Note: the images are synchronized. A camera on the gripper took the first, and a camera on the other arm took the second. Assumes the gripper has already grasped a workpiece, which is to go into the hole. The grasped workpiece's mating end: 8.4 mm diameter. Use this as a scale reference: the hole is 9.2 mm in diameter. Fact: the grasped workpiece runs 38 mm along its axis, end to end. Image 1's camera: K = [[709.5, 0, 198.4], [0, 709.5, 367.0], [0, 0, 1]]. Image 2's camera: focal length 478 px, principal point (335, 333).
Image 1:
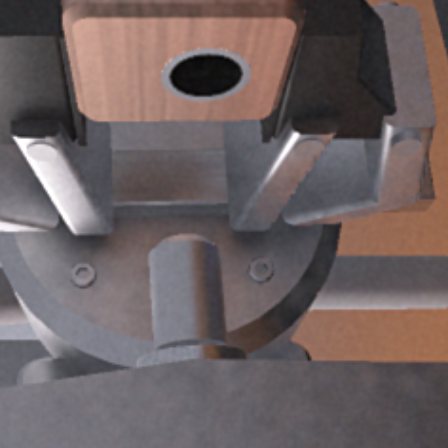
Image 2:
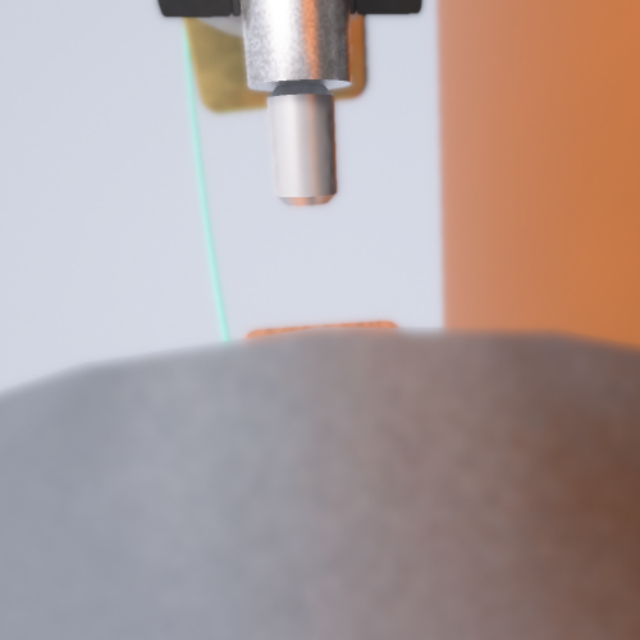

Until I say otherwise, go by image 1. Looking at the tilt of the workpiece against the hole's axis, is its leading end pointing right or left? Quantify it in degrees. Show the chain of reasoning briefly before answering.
Leading end at (183, 244)
10 mm back along its center line: (189, 325)
If it were straight, that would be at (187, 326)
The difference has a component of 1.9 px right
At about 8.7 px/mm, that's 1.9 / 8.7 = 0.2 mm
Its tail end leans asin(0.2 / 10) = 1° that way, so its leading end points left
Answer: Left, 1 degree
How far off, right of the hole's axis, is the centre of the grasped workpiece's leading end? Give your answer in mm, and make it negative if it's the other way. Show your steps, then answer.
Leading end at (183, 244), hole at (205, 76)
Gap along the axis ≈ 22.0 mm
Pushed straight in, it lands at (175, 75)
Its miss has a component of 30.3 px left
Scale that way ≈ 8.07 px/mm
Offset = 30.3 / 8.07 = 3.8 mm
Answer: -3.8
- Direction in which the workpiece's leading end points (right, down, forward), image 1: [-0.07, -0.97, 0.23]
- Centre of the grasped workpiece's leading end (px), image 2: (306, 203)
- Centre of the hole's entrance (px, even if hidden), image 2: (342, 350)
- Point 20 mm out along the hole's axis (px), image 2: (336, 217)
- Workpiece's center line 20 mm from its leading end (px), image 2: (297, 29)
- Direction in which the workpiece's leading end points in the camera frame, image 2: [0.04, 0.93, 0.37]
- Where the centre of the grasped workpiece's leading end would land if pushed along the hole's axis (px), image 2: (318, 351)
